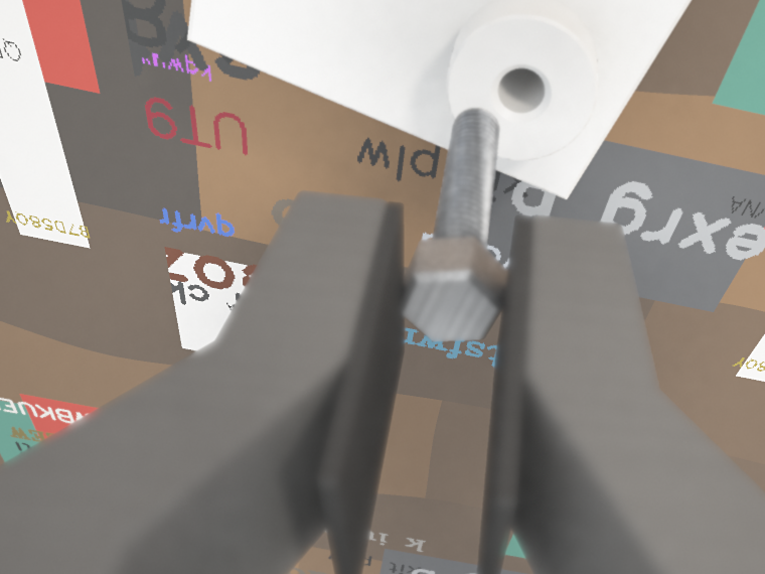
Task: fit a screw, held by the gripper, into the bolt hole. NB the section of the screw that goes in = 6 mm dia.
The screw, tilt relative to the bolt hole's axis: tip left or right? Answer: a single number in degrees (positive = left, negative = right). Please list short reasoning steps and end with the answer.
Tip at (476, 128)
30 mm back along its center line: (452, 294)
If it were straight, that would be at (449, 285)
The difference has a component of 4.0 px right
At about 10.07 px/mm, that's 4.0 / 10.07 = 0.4 mm
Its rear end leans asin(0.4 / 30) = 1° that way, so its tip points left
Final answer: +1
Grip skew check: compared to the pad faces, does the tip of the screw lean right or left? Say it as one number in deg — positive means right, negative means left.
0
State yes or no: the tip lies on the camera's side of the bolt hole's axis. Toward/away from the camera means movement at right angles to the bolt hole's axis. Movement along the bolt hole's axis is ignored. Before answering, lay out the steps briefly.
Tip at (476, 128), bolt hole at (521, 94)
Gap along the axis ≈ 14.6 mm
Pushed straight in, it lands at (485, 73)
Its miss has a component of 15.7 px towards the camera
Scale that way ≈ 6.9 px/mm
Offset = 15.7 / 6.9 = 2.3 mm
Final answer: Yes
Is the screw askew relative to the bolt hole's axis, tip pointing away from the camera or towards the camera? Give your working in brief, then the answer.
Tip at (476, 128)
30 mm back along its center line: (452, 294)
If it were straight, that would be at (449, 285)
The difference has a component of 8.7 px away from the camera
At about 7.57 px/mm, that's 8.7 / 7.57 = 1.1 mm
Its rear end leans asin(1.1 / 30) = 2° that way, so its tip points towards the camera
Final answer: Towards
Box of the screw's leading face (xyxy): [453, 106, 499, 148]
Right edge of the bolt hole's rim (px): (544, 97)
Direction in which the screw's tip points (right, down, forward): [0.09, -0.77, 0.63]
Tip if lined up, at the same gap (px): (515, 149)
